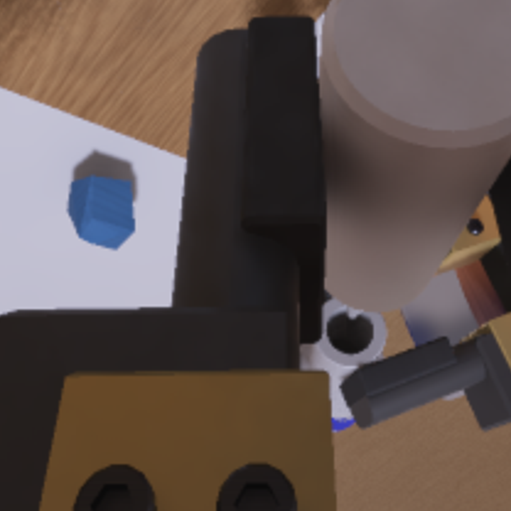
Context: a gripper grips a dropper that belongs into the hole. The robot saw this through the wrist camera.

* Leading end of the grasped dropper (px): [352, 312]
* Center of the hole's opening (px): [349, 329]
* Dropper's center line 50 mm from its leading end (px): [374, 242]
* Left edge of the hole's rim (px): [326, 329]
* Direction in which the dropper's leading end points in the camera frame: [0.03, 0.45, 0.89]
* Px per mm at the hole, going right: 4.1
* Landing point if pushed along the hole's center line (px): [345, 334]
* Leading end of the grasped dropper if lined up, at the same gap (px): [357, 307]
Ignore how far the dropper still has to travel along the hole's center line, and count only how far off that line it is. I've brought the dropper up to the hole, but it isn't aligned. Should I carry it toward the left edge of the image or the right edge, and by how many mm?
The right edge, 1 mm
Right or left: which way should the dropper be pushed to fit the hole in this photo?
It should be pushed to the right.
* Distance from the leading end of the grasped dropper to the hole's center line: 2 mm
